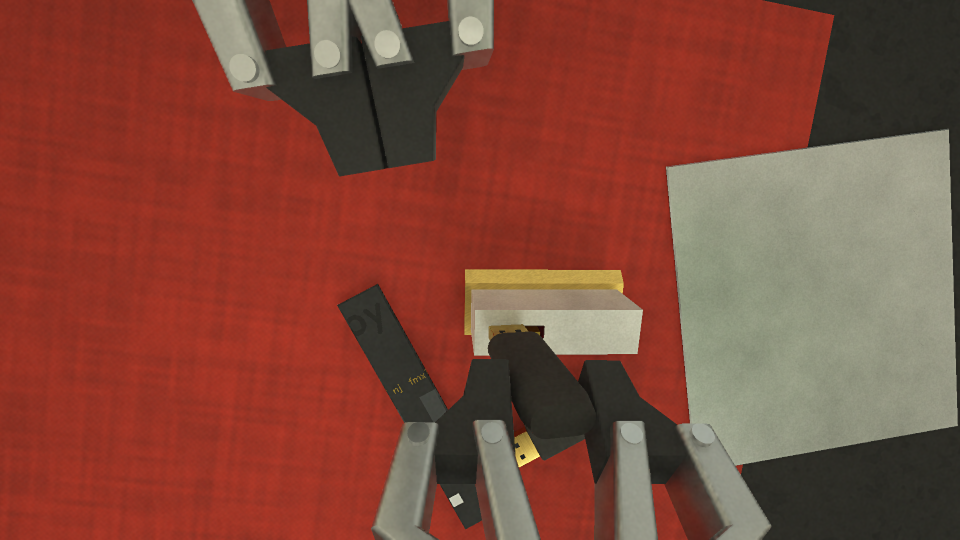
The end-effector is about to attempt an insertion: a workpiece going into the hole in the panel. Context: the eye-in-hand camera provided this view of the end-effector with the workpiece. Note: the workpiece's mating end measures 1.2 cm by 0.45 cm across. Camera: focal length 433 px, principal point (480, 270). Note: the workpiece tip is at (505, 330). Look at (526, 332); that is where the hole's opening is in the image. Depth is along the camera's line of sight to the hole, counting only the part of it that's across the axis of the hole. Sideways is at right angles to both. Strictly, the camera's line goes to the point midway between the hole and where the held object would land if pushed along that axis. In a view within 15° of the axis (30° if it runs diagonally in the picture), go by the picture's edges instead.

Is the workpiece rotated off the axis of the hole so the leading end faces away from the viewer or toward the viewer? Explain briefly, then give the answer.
If it were straight, the workpiece would be seen about 24° from end-on
It's seen about 27° from end-on
Its tail end leans 27 - 24 = 3° away from the viewer, so its leading end points toward the viewer
Answer: Toward
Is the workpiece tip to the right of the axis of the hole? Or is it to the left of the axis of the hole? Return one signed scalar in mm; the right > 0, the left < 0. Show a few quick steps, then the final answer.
Leading end at (505, 330), hole at (526, 332)
Gap along the axis ≈ 1.7 mm
Pushed straight in, it lands at (505, 329)
Its miss has a component of 19.1 px to the left
Scale that way ≈ 2.93 px/mm
Offset = 19.1 / 2.93 = 6.5 mm
Answer: -6.5
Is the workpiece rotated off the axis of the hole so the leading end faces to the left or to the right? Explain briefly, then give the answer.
Leading end at (505, 330)
50 mm back along its center line: (560, 415)
If it were straight, that would be at (534, 416)
The difference has a component of 24.7 px to the right
At about 4.43 px/mm, that's 24.7 / 4.43 = 5.6 mm
Its tail end leans asin(5.6 / 50) = 6° that way, so its leading end points to the left
Answer: Left
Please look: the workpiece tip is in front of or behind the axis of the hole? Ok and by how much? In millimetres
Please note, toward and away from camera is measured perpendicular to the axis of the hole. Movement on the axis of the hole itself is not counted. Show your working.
Leading end at (505, 330), hole at (526, 332)
Gap along the axis ≈ 1.7 mm
Pushed straight in, it lands at (505, 329)
Its miss has a component of 10.7 px toward the viewer
Scale that way ≈ 2.71 px/mm
Offset = 10.7 / 2.71 = 3.9 mm
Answer: In front, 3.9 mm
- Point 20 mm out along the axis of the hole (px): (538, 358)
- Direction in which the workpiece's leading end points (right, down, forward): [-0.19, -0.25, 0.95]
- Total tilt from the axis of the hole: 7°
